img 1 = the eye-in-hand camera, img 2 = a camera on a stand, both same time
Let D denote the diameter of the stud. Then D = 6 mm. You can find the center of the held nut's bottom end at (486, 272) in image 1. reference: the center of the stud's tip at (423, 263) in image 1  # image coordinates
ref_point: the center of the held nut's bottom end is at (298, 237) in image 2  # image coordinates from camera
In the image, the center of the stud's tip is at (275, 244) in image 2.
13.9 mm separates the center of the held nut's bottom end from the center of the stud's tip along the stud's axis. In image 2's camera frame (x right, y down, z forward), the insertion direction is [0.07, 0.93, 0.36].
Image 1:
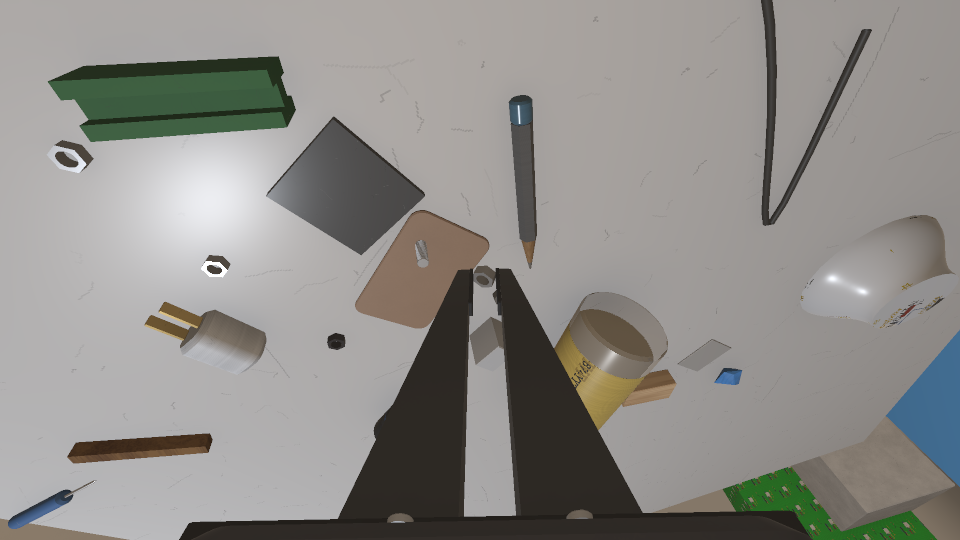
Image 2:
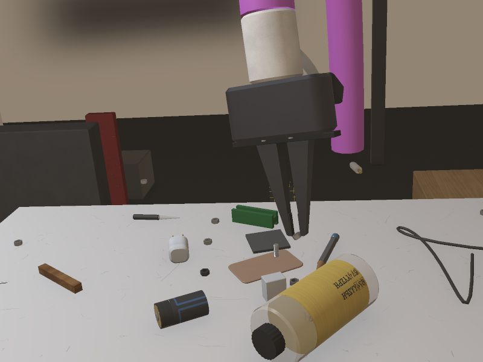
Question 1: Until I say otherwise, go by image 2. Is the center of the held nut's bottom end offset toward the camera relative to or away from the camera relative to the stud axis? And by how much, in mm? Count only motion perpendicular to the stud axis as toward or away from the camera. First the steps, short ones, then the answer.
Image 2: leading end at (298, 237), stud at (275, 244)
Image 1: leading end at (486, 272), stud at (423, 263)
Let g be the gap along the axis, d the offset away from image 2's camera, and s the offset to the right in image 2
s ≈ 26.7 mm
In image 2 it looks 6.5 mm out along the axis: 0.89 g + 0.46 d - 0.01 s = 6.5
In image 1 it looks 7.8 mm out along the axis: 0.64 g - 0.68 d - 0.35 s = 7.8
Solving: g = 13.9 mm, d = -12.1 mm
So: 12.1 mm toward

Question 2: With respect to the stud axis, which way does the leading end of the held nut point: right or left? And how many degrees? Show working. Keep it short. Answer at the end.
Leading end at (298, 237)
10 mm back along its center line: (293, 230)
If it were straight, that would be at (298, 230)
The difference has a component of 4.5 px left
At about 0.87 px/mm, that's 4.5 / 0.87 = 5.2 mm
Its back end leans asin(5.2 / 10) = 31° that way, so its leading end points right
So: 31° right

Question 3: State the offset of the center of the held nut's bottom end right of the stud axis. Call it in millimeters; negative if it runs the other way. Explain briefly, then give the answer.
Leading end at (298, 237), stud at (275, 244)
Gap along the axis ≈ 13.9 mm
Pushed straight on, it lands at (298, 248)
Its miss has a component of 22.6 px right
Scale that way ≈ 0.85 px/mm
Offset = 22.6 / 0.85 = 26.6 mm
So: +26.6
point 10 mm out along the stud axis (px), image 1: (424, 276)
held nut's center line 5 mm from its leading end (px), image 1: (482, 280)
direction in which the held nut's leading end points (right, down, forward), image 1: [0.36, -0.70, 0.62]
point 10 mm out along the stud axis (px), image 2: (275, 236)
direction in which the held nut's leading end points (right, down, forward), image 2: [0.57, 0.81, 0.14]
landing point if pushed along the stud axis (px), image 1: (481, 254)
